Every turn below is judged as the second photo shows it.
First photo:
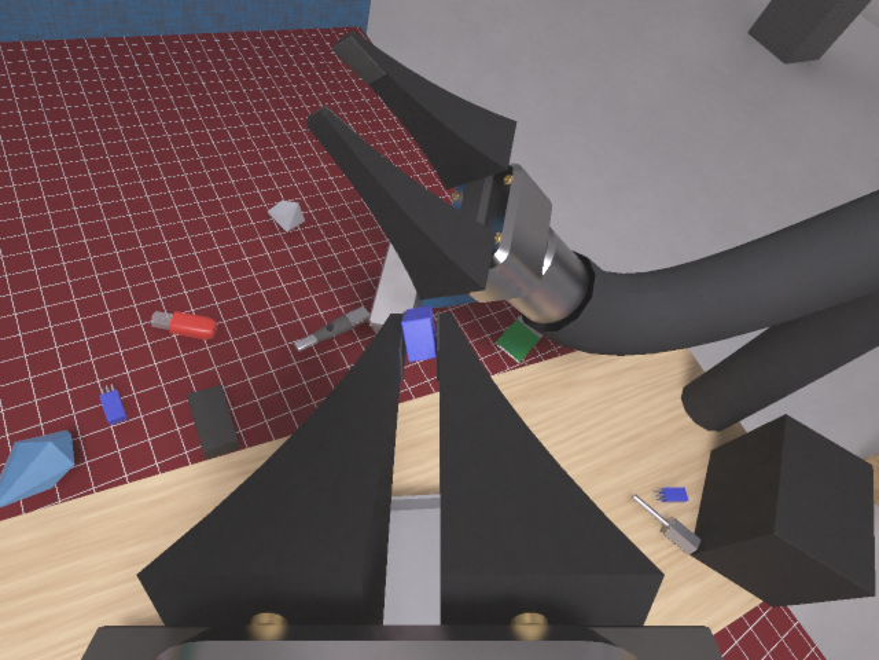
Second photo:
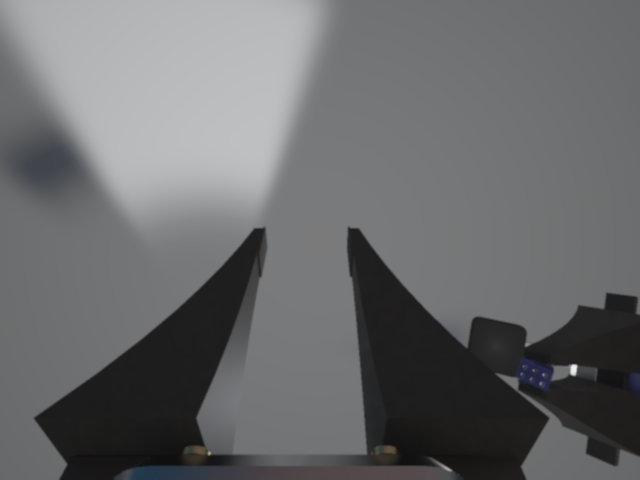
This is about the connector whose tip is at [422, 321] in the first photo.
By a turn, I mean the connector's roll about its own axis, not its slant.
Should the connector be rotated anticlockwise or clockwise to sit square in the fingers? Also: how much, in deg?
anticlockwise, 9.4 degrees
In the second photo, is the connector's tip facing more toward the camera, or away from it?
toward
